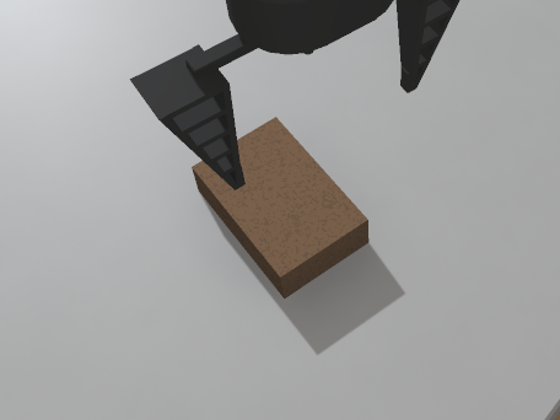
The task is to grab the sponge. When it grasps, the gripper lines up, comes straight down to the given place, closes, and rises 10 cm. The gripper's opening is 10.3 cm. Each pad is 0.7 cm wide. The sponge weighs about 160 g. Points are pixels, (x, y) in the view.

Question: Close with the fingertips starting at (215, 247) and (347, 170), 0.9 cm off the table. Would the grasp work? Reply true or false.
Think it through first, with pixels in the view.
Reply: Way in: clear.
The fingers overlap it by 1.9 cm from their tips.
Width at the pads: 6.6 cm
Once gripped, the pads press on it head-on.
Weight: about 160 g
Center of mass: (280, 204), 0.1 cm horizontally from the middle of where it's gripped
The pads can hold that.
Answer: true
